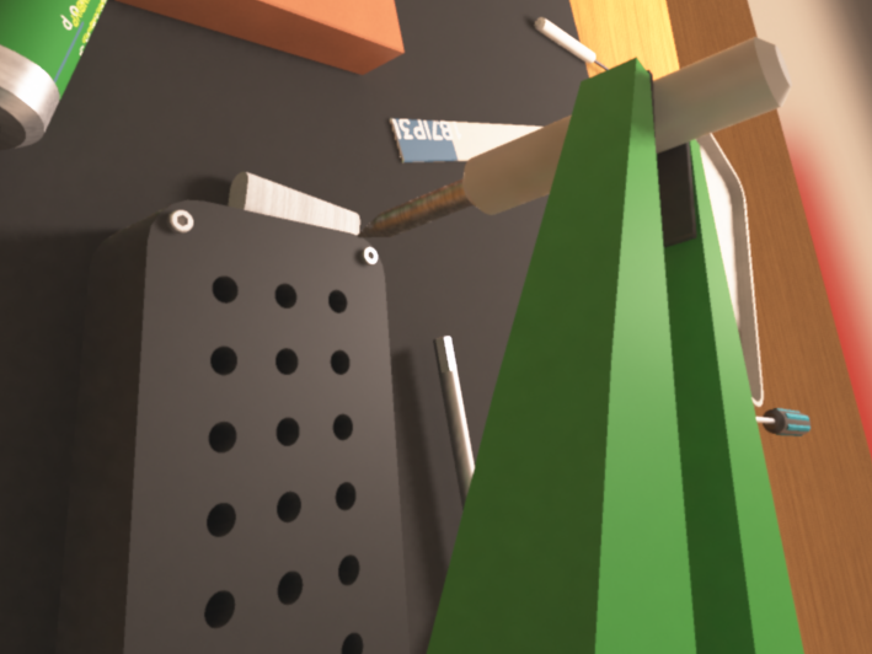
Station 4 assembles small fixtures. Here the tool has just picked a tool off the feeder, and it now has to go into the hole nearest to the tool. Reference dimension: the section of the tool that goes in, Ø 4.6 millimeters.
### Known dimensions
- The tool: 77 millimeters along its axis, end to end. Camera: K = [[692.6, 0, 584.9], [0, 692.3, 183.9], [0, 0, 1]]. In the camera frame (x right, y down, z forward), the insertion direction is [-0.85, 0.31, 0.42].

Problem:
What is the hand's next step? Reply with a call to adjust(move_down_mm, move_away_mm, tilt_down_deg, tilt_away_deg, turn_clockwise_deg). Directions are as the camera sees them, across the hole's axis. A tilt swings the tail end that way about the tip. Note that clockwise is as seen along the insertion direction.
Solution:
adjust(0.1, -0.3, 0, 0, 0)
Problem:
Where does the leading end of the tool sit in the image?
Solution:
(358, 235)
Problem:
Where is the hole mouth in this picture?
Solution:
(225, 289)
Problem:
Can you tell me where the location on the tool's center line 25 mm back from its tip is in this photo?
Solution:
(470, 191)
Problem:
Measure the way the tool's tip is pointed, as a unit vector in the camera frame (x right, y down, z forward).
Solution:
[-0.85, 0.32, 0.42]
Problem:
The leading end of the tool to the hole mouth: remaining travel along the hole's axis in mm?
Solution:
36.9 mm
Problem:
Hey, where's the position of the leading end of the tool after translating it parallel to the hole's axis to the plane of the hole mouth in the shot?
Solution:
(226, 288)
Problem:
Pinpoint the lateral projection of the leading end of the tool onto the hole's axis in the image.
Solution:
(357, 236)
